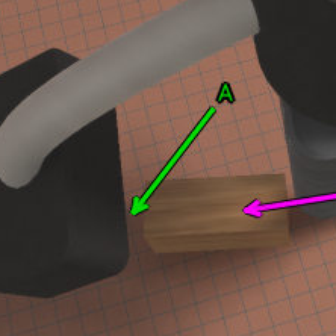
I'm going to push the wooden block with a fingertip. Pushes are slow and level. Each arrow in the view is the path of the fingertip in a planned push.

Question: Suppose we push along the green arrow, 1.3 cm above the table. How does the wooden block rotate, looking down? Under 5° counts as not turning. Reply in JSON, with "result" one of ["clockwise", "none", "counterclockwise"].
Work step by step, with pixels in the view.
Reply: The push goes from (212, 109) to (133, 211).
In the view, it goes mostly down.
The center of mass is at (219, 214).
The push's line passes left of the center of mass.
Pushing down, left of the center of mass, turns it counterclockwise.
Answer: {"result": "counterclockwise"}
